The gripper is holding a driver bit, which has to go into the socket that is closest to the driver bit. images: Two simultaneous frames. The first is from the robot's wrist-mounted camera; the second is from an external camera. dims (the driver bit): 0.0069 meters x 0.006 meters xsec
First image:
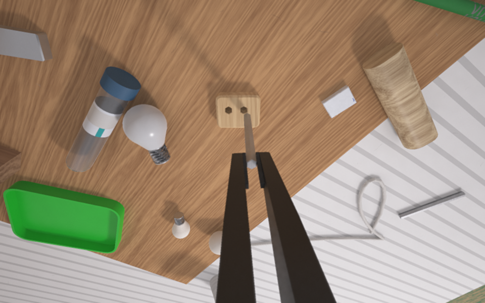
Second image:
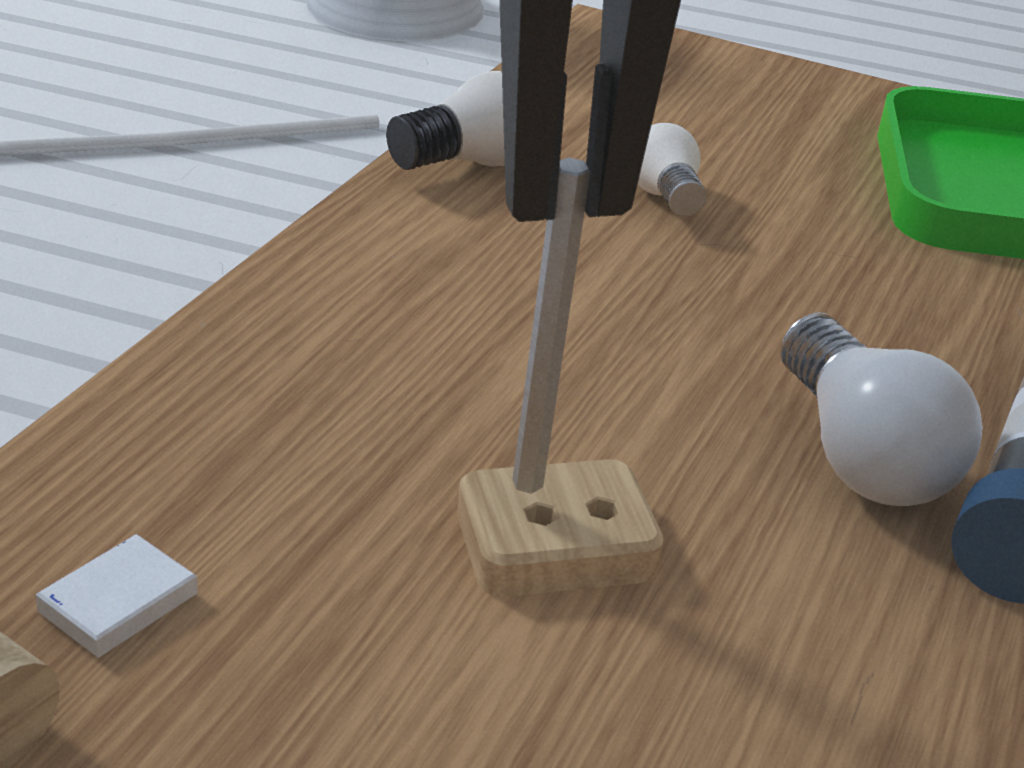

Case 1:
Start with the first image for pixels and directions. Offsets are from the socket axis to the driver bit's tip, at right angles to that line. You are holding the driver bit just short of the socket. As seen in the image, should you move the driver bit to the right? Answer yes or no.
No
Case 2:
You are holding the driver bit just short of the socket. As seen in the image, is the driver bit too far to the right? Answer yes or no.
Yes
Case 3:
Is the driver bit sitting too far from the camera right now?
Yes
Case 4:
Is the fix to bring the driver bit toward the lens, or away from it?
Toward the lens, 4 mm.
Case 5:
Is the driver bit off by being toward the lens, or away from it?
Away from the lens, 4 mm.
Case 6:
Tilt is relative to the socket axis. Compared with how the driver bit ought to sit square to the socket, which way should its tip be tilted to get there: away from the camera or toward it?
Toward it
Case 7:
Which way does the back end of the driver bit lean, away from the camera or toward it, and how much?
Toward the camera, 2 degrees.
